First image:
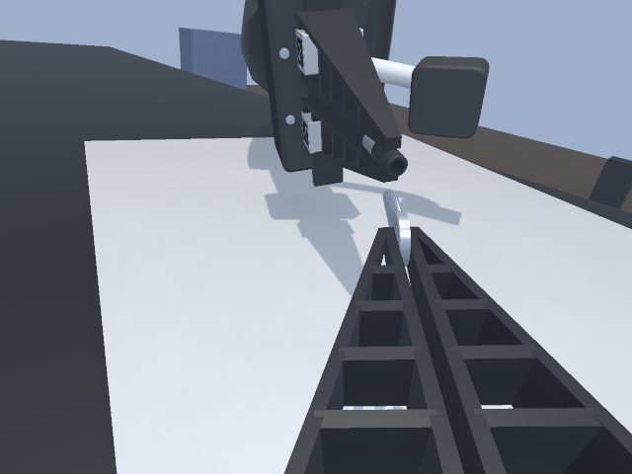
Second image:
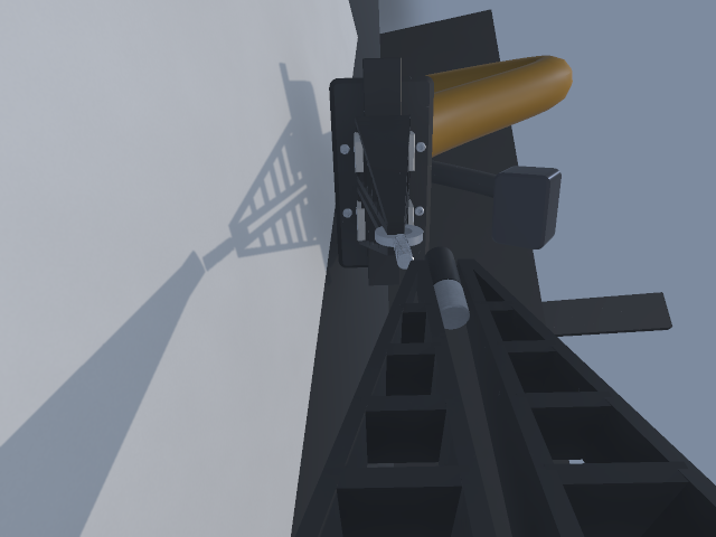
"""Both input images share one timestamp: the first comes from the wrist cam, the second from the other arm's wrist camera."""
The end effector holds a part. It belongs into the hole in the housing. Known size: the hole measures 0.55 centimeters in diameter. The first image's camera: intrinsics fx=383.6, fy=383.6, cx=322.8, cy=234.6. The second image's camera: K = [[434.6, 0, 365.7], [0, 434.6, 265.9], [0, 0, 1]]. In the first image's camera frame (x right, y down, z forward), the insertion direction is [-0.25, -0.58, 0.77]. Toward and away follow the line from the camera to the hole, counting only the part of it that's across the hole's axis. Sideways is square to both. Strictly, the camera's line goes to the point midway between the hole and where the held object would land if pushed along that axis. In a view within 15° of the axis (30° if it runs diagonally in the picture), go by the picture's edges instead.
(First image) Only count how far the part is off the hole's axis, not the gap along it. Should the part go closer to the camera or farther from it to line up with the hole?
Closer
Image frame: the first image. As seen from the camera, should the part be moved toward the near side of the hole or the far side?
near
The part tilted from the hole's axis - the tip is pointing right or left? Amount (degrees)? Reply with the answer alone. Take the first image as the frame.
Right, 12°
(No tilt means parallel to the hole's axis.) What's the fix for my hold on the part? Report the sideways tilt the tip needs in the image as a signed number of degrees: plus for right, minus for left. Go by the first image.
-12°
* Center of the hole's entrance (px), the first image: [397, 167]
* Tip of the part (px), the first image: [389, 195]
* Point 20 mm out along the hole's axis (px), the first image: [424, 197]
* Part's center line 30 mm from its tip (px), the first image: [403, 251]
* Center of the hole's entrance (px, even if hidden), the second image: [438, 257]
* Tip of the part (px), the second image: [405, 261]
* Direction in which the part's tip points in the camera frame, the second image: [0.01, 0.38, -0.92]
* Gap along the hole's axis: 2.5 mm
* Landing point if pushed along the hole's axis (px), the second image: [406, 267]
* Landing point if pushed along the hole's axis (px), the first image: [386, 191]
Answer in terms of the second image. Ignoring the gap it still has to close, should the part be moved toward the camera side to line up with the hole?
Yes
